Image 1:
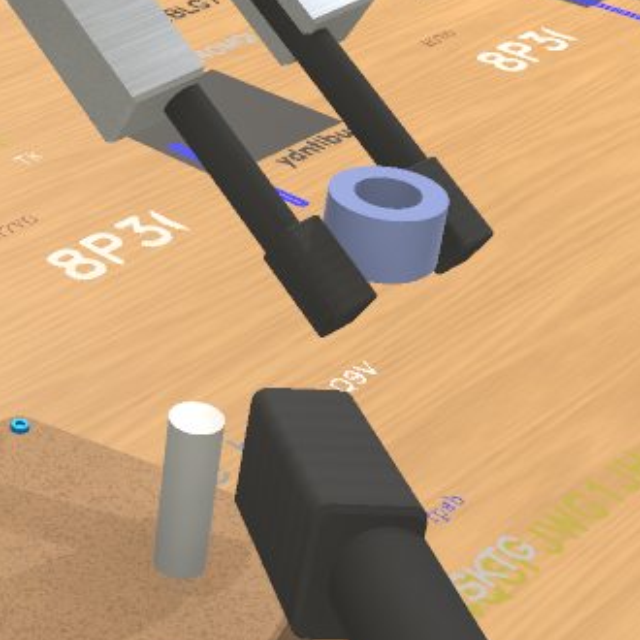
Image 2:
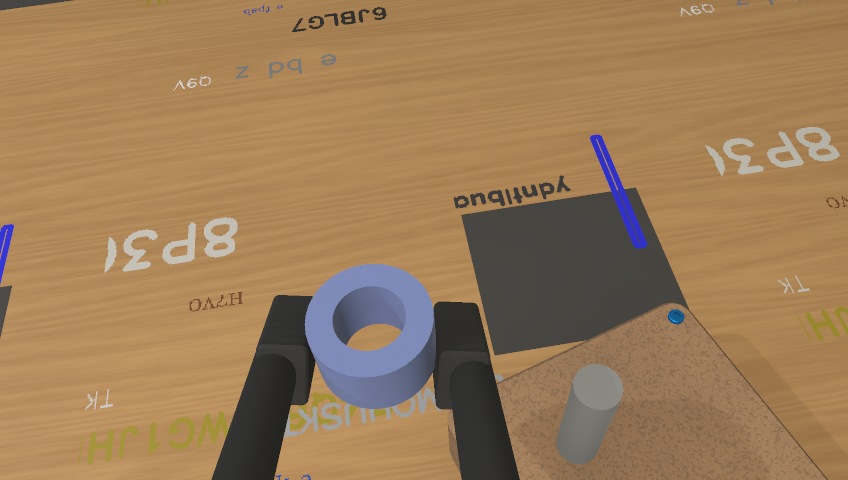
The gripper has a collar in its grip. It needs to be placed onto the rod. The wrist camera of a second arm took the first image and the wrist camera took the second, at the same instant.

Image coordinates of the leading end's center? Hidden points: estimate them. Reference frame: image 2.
(377, 353)
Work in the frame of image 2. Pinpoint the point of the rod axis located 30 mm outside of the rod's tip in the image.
(623, 316)
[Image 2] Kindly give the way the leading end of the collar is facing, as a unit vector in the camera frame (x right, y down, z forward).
[0.05, 0.57, 0.82]
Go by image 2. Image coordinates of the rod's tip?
(598, 386)
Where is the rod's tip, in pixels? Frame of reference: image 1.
(196, 418)
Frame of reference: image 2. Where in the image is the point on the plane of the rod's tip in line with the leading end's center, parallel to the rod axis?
(388, 398)
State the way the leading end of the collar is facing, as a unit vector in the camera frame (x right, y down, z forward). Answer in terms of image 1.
[-0.01, 0.86, 0.51]
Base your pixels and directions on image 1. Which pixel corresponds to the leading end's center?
(377, 255)
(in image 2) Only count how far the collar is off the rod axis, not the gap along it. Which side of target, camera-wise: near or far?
Near.
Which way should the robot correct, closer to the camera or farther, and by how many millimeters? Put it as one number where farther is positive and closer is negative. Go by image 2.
+6.7 mm
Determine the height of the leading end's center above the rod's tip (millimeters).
21.0
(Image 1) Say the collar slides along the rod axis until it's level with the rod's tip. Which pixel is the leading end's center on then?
(360, 345)
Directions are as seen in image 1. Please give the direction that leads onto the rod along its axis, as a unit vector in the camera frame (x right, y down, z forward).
[-0.01, 0.86, 0.51]
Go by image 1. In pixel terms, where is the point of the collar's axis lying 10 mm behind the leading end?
(385, 209)
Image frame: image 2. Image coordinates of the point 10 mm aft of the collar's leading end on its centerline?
(371, 327)
